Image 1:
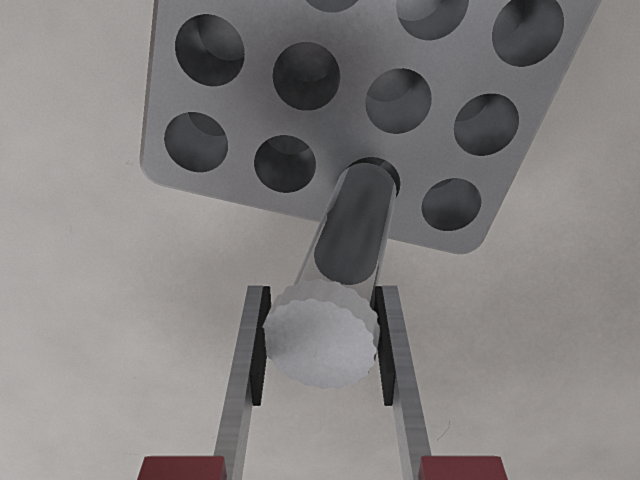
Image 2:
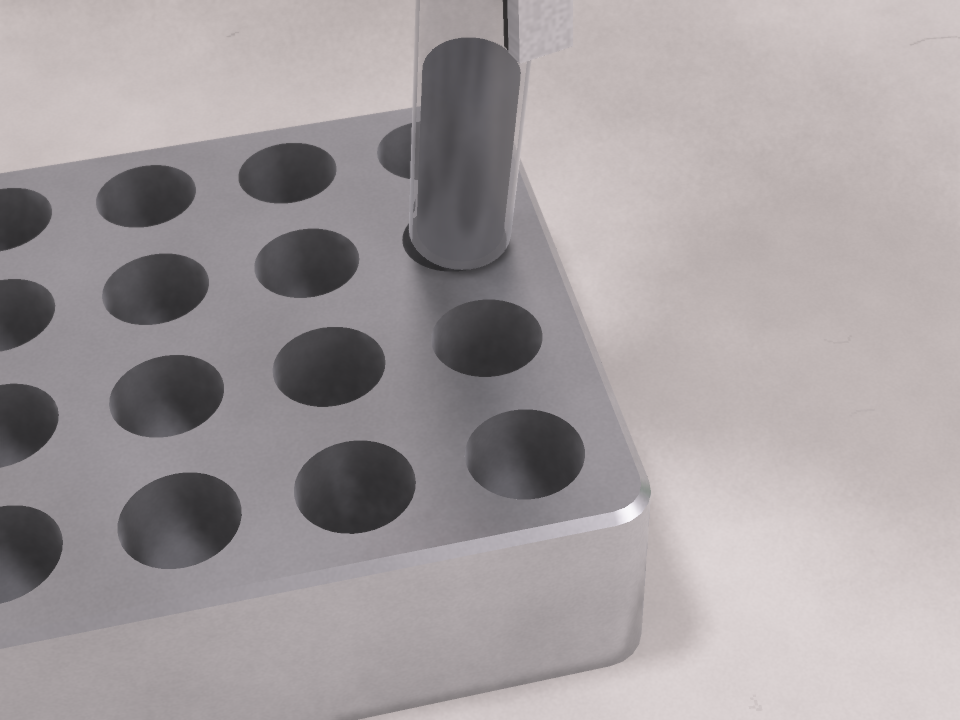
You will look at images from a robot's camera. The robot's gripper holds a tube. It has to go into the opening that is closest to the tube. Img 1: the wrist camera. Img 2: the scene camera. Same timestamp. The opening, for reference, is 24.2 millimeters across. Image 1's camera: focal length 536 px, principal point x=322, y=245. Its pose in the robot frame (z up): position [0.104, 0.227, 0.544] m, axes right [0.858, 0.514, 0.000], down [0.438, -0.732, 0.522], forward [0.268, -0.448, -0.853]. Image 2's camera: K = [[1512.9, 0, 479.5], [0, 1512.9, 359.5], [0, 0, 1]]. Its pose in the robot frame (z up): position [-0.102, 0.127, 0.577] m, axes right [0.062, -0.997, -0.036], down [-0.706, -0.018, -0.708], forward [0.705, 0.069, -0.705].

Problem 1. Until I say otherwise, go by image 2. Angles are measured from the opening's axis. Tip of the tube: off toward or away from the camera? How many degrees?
Away, 11°

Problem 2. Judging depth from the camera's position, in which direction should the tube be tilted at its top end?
Away from the camera's position

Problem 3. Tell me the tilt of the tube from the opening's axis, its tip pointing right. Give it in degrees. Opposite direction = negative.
-5

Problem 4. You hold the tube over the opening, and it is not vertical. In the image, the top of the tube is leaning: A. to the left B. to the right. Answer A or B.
B

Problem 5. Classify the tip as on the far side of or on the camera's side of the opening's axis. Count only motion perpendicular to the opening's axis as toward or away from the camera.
Camera's side

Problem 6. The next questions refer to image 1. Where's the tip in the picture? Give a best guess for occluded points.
x=366, y=190

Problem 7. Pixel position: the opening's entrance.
x=369, y=185

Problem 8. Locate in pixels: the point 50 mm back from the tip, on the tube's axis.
x=345, y=257

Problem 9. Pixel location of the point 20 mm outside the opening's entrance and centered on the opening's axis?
x=374, y=208

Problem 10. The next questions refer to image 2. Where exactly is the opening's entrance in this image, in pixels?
x=454, y=237

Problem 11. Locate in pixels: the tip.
x=459, y=232

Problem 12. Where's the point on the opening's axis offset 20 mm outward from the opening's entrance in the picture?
x=449, y=168

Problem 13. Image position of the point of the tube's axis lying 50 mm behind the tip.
x=471, y=75

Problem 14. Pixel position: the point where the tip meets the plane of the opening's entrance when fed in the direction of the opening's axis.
x=460, y=239

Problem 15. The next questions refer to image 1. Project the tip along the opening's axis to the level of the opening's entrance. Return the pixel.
x=366, y=187
